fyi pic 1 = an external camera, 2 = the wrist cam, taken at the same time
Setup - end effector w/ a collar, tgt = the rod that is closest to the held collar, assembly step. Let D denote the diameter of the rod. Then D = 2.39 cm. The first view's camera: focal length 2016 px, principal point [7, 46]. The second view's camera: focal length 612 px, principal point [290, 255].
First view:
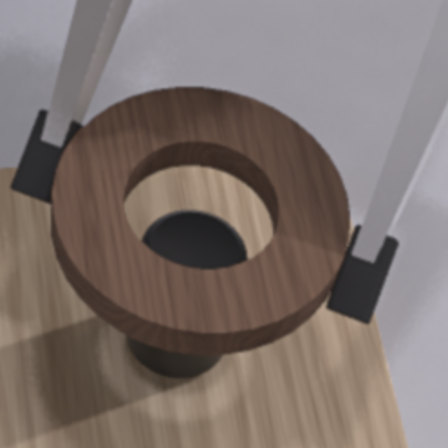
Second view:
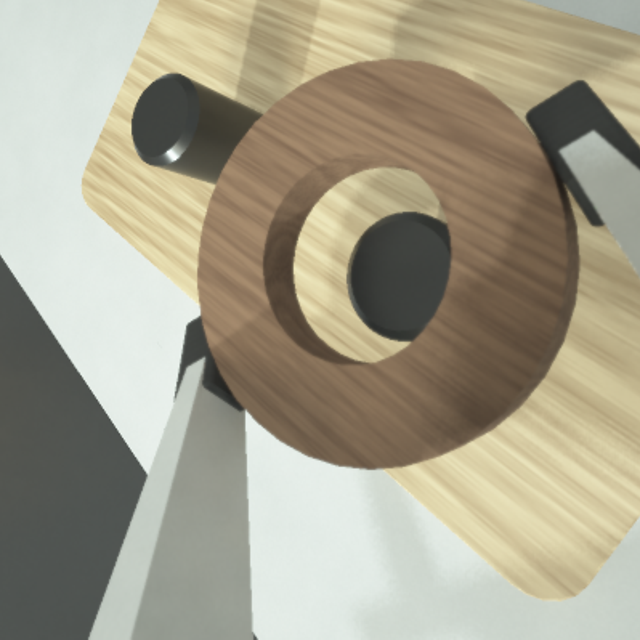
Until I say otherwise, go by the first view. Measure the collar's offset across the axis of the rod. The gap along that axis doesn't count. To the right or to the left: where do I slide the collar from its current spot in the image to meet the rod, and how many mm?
To the right, 1 mm
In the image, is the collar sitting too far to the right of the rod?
No
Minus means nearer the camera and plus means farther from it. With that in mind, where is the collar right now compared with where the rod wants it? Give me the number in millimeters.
-1 mm
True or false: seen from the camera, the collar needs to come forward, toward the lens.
False
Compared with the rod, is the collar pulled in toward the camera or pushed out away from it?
Pulled in
